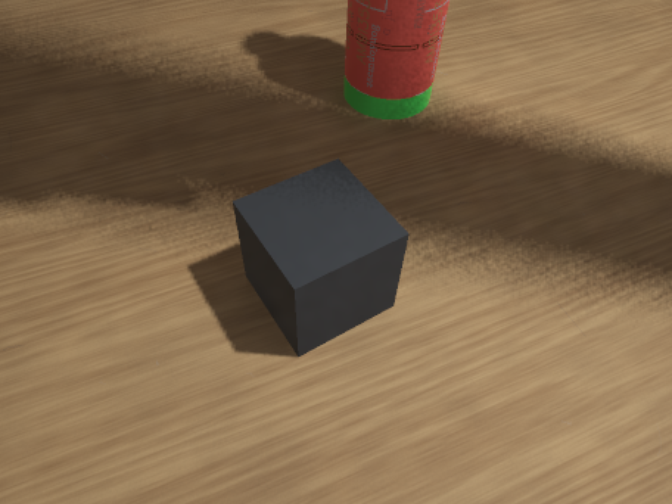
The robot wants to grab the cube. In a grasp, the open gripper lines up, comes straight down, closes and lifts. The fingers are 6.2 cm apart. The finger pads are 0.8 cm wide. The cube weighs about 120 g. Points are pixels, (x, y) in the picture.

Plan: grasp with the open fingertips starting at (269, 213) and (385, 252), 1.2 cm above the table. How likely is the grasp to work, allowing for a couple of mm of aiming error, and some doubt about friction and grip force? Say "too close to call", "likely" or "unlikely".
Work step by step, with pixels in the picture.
Way in: clear.
The fingers overlap it by 3.9 cm from their tips.
They meet a corner or a slope.
That's too steep for friction to hold.
Answer: unlikely
